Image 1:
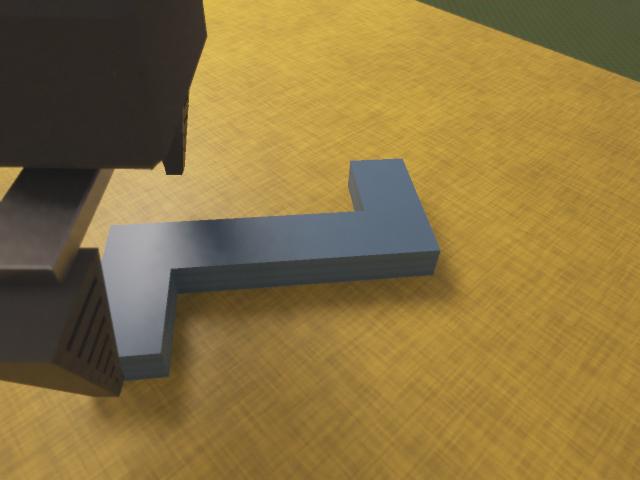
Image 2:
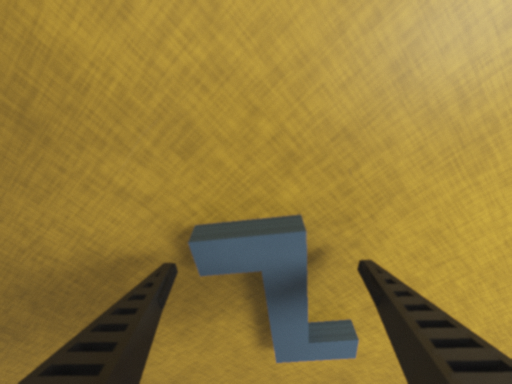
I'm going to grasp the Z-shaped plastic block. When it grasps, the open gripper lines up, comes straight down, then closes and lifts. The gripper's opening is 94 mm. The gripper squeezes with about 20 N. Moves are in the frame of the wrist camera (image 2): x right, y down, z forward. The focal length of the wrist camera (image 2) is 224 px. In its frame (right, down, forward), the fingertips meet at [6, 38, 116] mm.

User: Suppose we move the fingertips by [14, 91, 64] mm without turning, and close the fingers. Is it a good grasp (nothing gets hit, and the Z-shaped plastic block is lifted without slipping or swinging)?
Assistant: No.

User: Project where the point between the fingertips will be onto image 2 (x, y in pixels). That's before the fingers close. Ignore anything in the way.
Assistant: [279, 352]

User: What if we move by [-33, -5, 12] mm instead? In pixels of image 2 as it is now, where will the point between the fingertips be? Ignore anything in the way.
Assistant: [208, 249]

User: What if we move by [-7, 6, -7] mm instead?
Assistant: [252, 282]

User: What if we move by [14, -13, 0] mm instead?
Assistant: [294, 239]

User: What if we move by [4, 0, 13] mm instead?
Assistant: [272, 258]

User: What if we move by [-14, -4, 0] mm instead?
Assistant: [240, 258]
